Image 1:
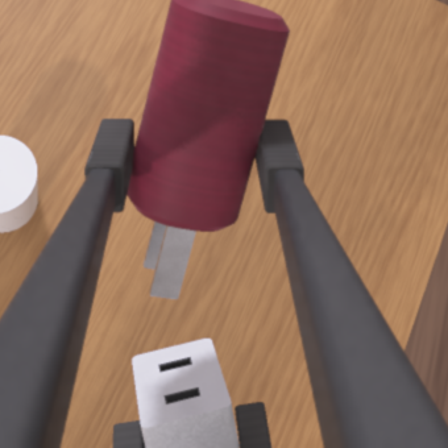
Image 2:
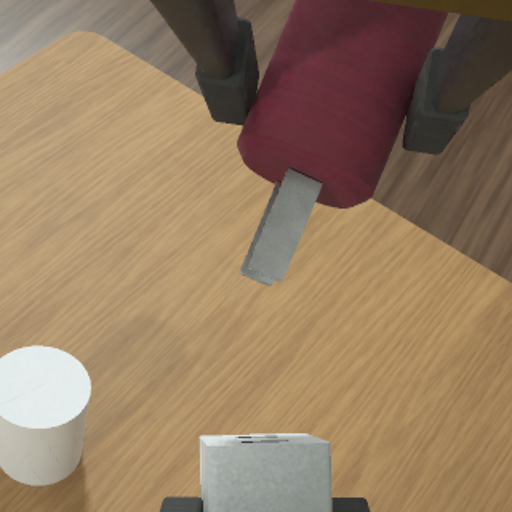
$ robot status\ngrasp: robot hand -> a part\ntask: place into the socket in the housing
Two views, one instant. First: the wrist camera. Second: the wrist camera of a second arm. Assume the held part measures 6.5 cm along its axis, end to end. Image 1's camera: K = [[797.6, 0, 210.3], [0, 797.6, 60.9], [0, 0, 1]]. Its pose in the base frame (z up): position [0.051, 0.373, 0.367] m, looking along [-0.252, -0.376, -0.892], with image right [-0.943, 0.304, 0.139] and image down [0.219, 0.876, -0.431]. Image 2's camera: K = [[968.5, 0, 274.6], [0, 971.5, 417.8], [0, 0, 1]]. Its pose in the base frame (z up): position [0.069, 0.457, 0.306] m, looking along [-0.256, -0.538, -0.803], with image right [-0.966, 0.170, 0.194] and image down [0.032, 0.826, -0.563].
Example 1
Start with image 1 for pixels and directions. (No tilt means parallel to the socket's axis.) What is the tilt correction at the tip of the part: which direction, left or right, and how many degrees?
Right, 24°
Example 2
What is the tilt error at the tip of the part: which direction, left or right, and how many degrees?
Left, 24°
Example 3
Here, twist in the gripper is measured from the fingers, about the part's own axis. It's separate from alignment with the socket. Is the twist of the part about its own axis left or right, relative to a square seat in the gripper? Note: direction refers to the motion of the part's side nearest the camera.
right
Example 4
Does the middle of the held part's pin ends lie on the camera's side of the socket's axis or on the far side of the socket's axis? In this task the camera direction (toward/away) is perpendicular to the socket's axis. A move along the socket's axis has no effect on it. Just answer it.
camera's side
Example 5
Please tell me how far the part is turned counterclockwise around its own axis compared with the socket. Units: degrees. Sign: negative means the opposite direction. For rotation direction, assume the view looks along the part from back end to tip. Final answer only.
+1
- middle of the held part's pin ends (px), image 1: (159, 282)
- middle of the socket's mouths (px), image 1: (178, 379)
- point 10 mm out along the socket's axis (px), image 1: (171, 342)
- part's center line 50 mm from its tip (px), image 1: (214, 71)
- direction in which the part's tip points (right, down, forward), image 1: [-0.25, 0.95, 0.18]
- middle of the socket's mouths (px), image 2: (260, 439)
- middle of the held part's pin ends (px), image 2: (259, 277)
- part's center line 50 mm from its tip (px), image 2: (370, 10)
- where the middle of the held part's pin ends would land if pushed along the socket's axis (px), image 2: (263, 440)
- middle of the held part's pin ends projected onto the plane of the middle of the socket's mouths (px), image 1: (180, 391)
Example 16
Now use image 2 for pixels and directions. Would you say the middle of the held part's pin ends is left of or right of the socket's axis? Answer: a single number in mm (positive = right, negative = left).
+0.4
